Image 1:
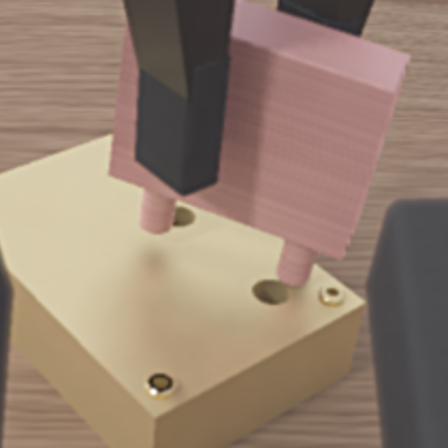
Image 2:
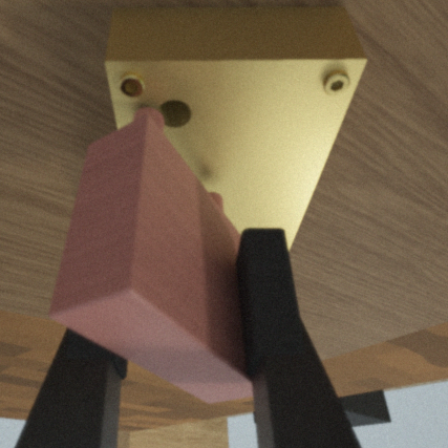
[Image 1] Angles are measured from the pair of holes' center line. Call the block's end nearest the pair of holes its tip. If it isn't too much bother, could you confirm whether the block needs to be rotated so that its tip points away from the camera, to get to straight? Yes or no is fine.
No
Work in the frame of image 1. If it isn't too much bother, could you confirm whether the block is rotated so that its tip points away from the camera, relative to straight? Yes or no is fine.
Yes
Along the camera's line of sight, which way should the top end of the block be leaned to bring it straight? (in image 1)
Away from the camera
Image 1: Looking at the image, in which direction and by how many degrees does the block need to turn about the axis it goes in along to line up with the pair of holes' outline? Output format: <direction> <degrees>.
clockwise 30
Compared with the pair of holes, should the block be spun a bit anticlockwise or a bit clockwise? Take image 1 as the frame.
clockwise
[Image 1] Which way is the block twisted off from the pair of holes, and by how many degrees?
Counterclockwise, 30°
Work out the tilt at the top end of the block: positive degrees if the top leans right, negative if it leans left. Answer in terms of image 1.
+4°
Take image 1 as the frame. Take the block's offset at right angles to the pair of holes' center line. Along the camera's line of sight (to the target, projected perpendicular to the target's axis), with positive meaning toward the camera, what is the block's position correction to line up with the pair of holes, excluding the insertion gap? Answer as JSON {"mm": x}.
{"mm": -2.7}
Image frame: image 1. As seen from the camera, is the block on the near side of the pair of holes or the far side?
near
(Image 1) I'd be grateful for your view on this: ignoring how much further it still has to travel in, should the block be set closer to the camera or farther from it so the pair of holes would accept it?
farther
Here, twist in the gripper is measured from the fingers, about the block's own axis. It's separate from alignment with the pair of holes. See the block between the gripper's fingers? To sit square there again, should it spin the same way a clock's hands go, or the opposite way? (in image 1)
It should spin the same way as a clock's hands, by 30°.
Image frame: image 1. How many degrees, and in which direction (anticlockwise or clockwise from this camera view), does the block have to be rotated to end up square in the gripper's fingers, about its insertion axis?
30°, clockwise
